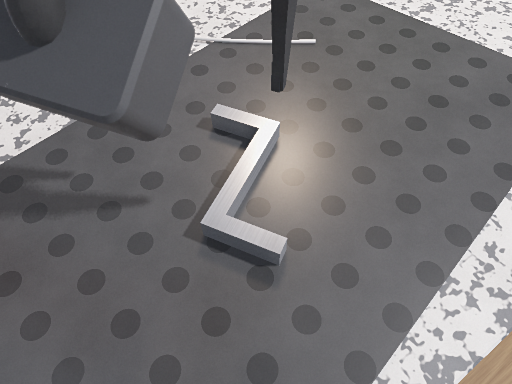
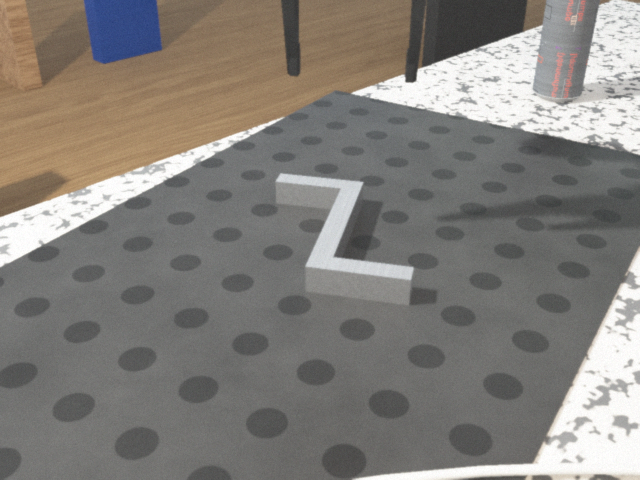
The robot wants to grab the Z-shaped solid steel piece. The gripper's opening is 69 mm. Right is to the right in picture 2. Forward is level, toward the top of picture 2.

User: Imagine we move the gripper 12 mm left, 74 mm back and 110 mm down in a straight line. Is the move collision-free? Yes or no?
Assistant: No
